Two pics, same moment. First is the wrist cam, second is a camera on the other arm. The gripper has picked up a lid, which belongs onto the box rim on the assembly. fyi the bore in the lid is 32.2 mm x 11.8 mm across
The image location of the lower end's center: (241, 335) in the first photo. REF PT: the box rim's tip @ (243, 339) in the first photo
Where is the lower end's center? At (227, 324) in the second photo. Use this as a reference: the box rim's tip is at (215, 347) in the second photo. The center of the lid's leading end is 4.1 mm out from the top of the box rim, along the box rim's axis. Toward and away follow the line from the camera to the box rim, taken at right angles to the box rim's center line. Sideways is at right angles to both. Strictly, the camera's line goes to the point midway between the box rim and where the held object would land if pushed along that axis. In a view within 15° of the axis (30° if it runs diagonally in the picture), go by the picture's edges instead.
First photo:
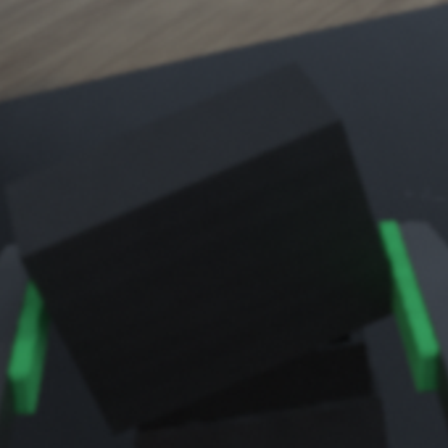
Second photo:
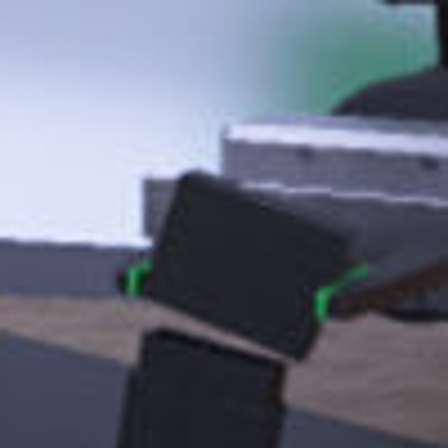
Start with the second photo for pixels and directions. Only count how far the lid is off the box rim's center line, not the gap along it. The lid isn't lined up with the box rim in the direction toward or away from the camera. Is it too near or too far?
Too far
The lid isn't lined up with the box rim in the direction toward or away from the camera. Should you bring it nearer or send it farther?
Nearer
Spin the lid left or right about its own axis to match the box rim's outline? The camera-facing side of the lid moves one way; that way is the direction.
Left
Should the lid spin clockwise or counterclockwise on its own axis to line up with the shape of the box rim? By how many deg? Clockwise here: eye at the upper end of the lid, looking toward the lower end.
Clockwise, 12°
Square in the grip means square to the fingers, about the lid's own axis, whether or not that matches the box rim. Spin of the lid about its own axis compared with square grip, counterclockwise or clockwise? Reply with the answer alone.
Counterclockwise
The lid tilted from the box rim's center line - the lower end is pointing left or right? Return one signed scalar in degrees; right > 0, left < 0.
-10
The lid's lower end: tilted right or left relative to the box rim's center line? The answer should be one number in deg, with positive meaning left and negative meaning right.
10
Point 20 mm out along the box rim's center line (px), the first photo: (216, 203)
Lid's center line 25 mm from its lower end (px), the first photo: (172, 171)
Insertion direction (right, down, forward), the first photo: [0.17, 0.86, 0.48]
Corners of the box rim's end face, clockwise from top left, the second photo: (141, 332), (162, 325), (289, 362), (272, 370)
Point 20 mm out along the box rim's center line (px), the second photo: (231, 252)
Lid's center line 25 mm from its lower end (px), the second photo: (267, 211)
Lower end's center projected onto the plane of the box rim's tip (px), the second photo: (224, 342)
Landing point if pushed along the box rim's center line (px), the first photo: (247, 362)
